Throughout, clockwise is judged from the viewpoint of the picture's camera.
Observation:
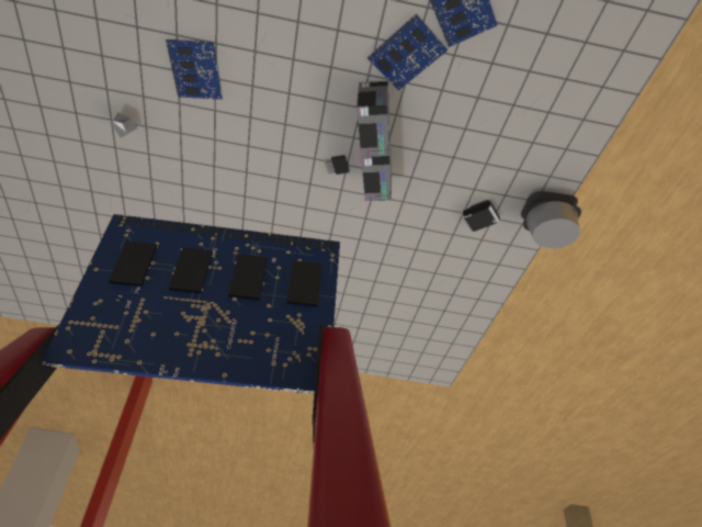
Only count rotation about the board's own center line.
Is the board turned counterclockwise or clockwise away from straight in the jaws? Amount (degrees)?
7 deg clockwise
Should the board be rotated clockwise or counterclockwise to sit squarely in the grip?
Counterclockwise
